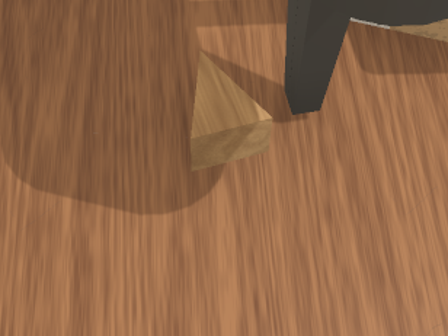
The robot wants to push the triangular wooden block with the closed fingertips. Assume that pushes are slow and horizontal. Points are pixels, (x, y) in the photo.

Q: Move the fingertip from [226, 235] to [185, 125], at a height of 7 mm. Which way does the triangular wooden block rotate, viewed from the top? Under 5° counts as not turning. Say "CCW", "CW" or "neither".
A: CW
